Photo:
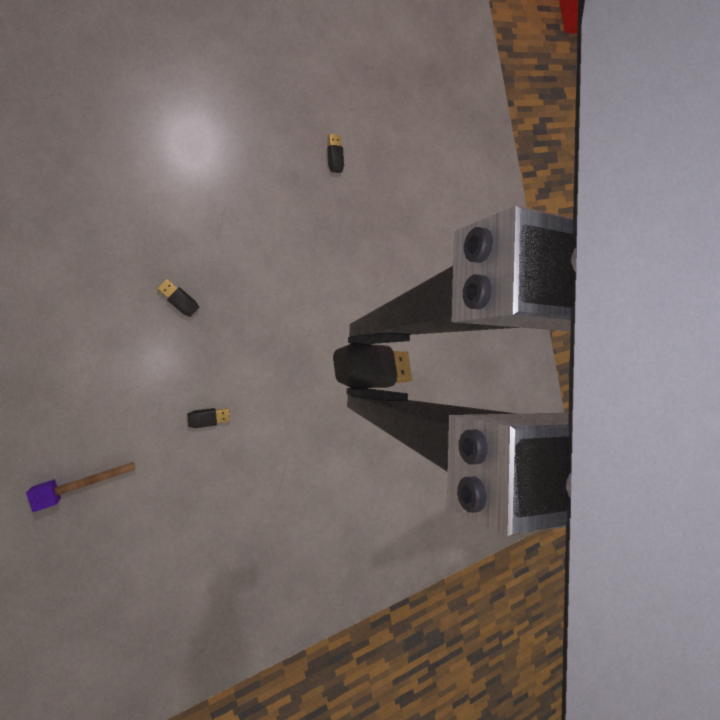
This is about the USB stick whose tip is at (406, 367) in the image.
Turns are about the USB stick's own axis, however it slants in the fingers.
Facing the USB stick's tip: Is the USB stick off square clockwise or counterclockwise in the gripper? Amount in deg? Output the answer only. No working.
clockwise, 14°
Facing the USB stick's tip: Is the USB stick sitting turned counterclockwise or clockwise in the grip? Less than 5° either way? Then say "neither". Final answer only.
clockwise
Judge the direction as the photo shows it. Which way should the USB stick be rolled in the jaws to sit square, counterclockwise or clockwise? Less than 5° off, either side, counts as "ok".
clockwise
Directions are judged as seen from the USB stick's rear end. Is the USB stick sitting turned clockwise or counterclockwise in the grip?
counterclockwise
